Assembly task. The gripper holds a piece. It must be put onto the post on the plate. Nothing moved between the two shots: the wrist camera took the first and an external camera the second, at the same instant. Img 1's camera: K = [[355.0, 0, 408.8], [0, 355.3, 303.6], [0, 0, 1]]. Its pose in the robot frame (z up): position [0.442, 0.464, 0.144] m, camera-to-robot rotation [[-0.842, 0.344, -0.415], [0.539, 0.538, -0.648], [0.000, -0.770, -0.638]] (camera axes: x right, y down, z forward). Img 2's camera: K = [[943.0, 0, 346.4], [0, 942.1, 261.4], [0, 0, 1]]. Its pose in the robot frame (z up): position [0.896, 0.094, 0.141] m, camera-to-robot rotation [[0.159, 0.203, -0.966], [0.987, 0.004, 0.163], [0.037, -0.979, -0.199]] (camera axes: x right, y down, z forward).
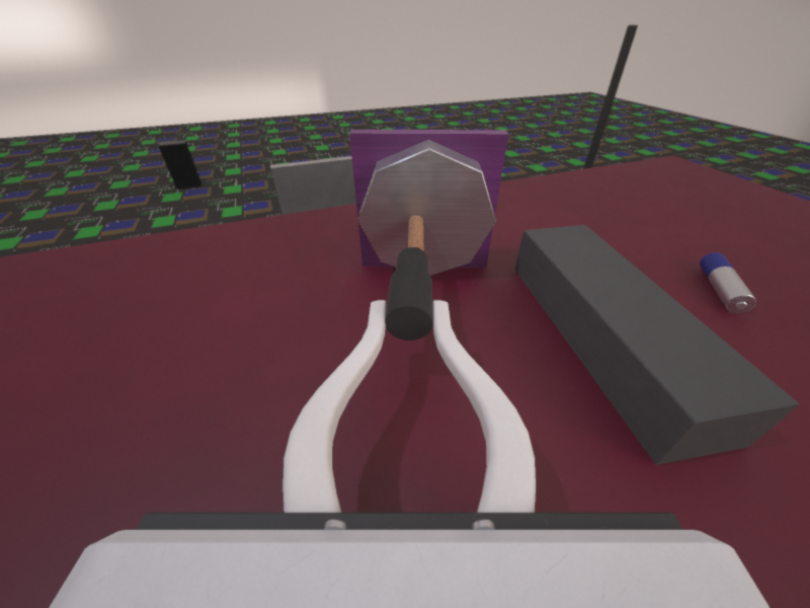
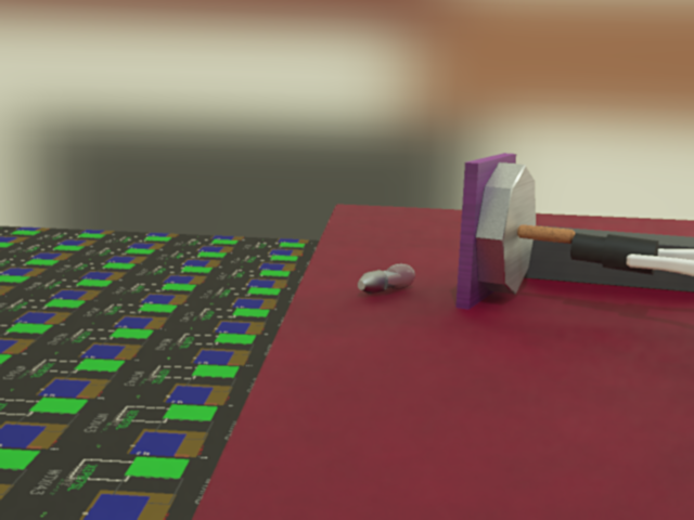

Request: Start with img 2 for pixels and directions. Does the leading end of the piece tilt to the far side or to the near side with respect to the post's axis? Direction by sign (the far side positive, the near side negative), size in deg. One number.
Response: +1.3
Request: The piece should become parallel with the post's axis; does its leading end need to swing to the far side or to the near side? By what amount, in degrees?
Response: near side, 1.3 deg
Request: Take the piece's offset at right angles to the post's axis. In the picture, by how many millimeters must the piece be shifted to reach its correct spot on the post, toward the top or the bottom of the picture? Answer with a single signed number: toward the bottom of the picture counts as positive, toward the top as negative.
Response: -5.7 mm
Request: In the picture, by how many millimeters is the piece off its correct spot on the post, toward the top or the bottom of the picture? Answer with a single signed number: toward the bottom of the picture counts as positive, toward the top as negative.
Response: +5.7 mm
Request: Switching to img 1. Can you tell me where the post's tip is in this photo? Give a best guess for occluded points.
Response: [415, 251]
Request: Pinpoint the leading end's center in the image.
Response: [412, 260]
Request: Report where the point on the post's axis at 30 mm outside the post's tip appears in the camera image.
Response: [415, 284]
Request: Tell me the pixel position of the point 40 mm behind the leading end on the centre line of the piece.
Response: [409, 310]
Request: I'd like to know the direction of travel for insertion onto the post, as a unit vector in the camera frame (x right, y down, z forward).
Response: [0.02, -0.64, 0.77]
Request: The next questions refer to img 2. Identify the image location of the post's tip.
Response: [574, 237]
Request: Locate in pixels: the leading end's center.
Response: [573, 246]
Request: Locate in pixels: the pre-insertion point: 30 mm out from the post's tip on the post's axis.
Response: [624, 242]
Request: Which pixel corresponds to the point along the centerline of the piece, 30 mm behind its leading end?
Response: [623, 253]
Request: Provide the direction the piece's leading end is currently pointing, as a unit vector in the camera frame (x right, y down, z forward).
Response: [-0.90, -0.15, 0.42]
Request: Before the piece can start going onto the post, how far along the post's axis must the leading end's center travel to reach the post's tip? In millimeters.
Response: 0.5 mm
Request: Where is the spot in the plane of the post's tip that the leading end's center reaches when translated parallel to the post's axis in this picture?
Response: [573, 246]
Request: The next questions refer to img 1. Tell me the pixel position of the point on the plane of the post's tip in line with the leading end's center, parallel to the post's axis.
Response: [412, 259]
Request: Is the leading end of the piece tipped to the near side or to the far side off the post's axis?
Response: near side
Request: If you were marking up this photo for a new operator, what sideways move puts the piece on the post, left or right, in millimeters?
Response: Right, 1.7 mm
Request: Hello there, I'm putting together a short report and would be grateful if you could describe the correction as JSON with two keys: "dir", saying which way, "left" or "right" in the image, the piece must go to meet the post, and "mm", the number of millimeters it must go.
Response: {"dir": "right", "mm": 1.7}
